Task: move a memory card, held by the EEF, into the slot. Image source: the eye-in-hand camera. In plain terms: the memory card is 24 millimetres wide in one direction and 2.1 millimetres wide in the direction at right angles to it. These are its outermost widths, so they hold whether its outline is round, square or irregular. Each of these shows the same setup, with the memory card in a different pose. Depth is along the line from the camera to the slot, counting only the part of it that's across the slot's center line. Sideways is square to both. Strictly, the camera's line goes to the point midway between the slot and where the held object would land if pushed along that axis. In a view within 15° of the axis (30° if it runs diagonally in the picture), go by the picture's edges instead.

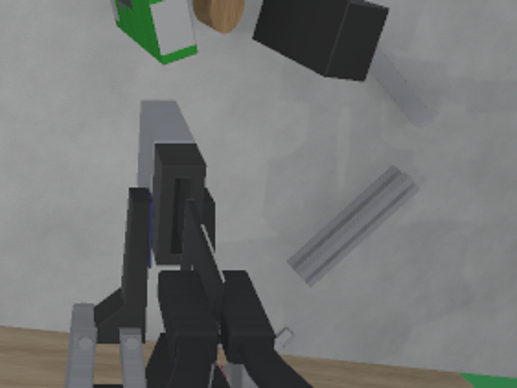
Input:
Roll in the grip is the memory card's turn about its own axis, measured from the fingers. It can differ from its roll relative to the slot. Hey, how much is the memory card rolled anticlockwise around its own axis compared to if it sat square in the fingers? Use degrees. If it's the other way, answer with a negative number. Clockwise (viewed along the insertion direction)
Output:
0.0
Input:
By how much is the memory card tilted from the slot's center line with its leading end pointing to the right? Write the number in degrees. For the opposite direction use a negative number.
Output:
0.0
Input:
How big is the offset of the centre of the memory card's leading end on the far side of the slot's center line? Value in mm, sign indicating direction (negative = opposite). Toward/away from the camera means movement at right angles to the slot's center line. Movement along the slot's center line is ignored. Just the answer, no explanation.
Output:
0.0
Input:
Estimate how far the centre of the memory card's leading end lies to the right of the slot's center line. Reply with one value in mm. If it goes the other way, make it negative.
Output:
0.0
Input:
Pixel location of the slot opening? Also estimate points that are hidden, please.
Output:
[180, 218]
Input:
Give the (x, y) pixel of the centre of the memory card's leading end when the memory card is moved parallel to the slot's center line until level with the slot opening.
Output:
[180, 218]

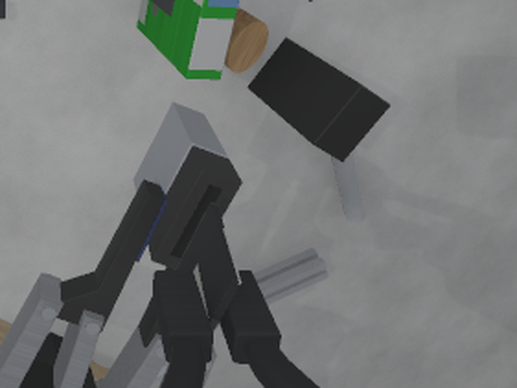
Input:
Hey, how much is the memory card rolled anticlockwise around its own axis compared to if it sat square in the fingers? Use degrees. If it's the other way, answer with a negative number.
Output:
-20.1
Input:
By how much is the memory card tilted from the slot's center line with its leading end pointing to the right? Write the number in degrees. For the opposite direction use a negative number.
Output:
4.4
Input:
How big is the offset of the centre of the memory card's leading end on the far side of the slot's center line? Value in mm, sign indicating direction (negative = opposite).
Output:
-1.4
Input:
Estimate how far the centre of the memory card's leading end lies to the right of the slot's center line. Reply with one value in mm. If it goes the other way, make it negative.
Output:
-1.4
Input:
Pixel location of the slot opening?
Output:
[196, 223]
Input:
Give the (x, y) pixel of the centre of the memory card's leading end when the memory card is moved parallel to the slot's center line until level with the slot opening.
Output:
[190, 221]

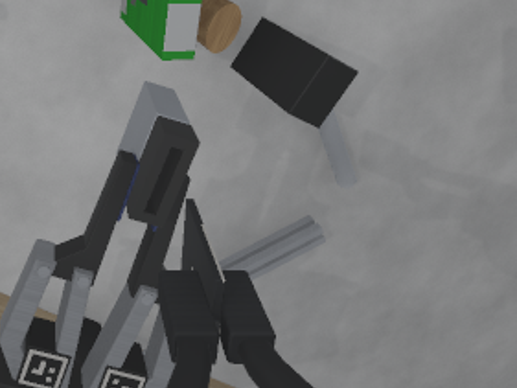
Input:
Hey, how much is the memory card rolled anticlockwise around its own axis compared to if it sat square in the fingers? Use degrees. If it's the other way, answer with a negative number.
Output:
0.0
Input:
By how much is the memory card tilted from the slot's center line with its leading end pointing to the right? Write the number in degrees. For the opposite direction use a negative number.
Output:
0.1
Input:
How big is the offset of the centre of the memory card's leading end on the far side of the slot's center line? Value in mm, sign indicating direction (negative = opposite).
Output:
-2.4
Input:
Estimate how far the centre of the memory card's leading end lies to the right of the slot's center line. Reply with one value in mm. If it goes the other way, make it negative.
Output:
1.7
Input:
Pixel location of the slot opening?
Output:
[163, 182]
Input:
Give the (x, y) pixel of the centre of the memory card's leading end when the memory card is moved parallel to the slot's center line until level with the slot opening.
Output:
[166, 175]
